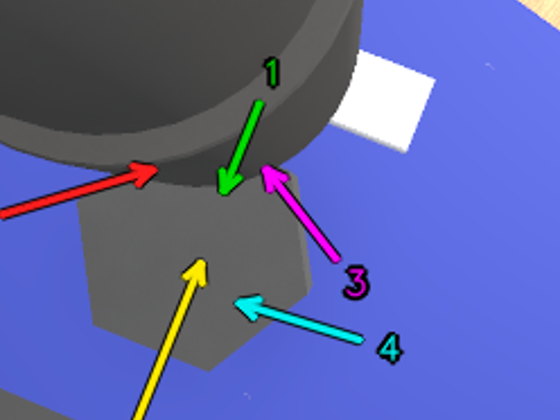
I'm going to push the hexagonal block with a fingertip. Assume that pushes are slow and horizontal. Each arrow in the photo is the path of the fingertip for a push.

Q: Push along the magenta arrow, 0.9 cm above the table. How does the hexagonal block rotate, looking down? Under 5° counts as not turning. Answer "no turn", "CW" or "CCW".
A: CCW

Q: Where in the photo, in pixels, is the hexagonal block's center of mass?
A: (202, 245)

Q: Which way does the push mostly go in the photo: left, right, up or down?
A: up
